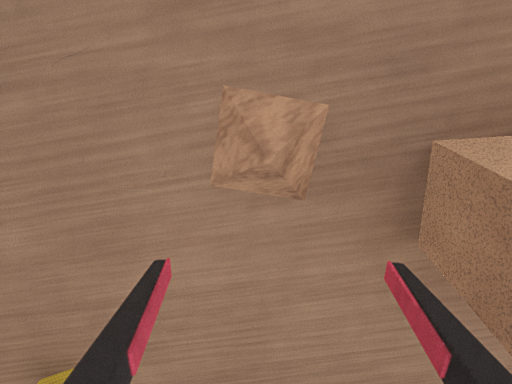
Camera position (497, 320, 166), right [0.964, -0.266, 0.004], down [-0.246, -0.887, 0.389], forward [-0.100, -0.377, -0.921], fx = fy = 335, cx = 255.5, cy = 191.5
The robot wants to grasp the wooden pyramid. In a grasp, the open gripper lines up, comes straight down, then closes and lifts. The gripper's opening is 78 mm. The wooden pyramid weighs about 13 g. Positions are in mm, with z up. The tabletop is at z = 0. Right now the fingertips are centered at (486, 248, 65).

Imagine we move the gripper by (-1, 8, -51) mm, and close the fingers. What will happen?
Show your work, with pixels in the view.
Open fingertips: (187, 193) and (345, 196)
Their height above the table: 14 mm
Way in: clear.
Between the pads: nothing. They close 4 mm short of it.
Answer: The fingers miss it, and close on air.
